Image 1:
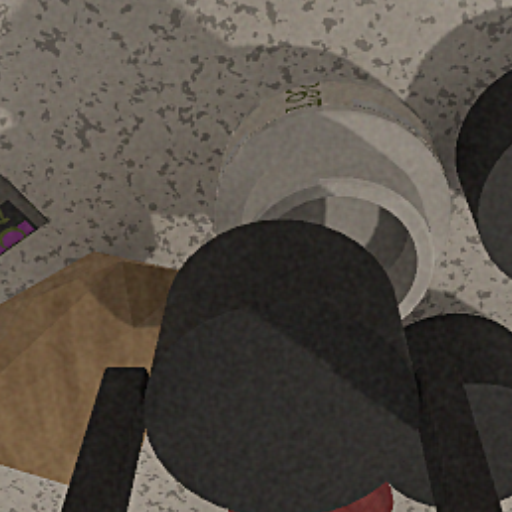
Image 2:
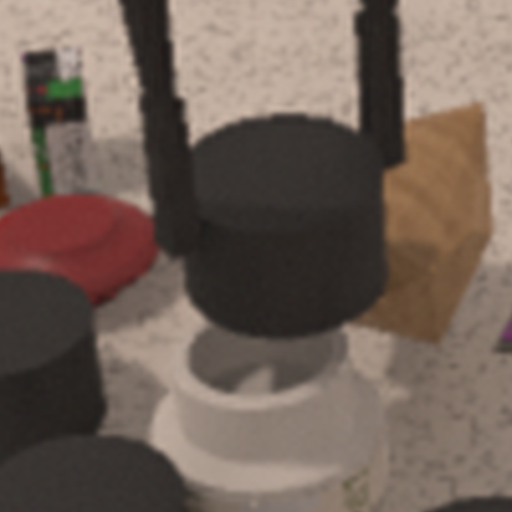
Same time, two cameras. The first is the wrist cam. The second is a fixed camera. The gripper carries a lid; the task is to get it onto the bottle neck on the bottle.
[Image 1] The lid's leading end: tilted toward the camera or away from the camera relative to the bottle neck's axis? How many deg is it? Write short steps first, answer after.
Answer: If it were straight, the lid would be seen about 37° from end-on
It's seen about 34° from end-on
Its rear end leans 37 - 34 = 3° toward the camera, so its leading end points away from the camera
Final answer: 3° away
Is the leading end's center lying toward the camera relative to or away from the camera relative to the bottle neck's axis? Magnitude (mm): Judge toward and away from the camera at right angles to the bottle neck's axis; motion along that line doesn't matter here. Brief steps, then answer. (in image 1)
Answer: Image 1: leading end at (281, 322), bottle neck at (336, 267)
Image 2: leading end at (286, 277), bottle neck at (260, 351)
Let g be the gap along the axis, d the offset away from image 1's camera, and s the offset to the right in image 1
s ≈ -11.9 mm
In image 1 it looks 10.4 mm out along the axis: 0.55 g + 0.83 d + 0.05 s = 10.4
In image 2 it looks 16.7 mm out along the axis: 0.82 g + 0.5 d - 0.29 s = 16.7
Solving: g = 13.6 mm, d = 4.3 mm
Final answer: 4.3 mm away
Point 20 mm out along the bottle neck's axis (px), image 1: (341, 323)
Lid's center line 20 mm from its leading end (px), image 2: (281, 207)
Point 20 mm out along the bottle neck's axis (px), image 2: (252, 280)
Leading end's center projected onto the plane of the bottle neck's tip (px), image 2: (291, 324)
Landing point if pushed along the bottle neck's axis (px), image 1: (282, 284)
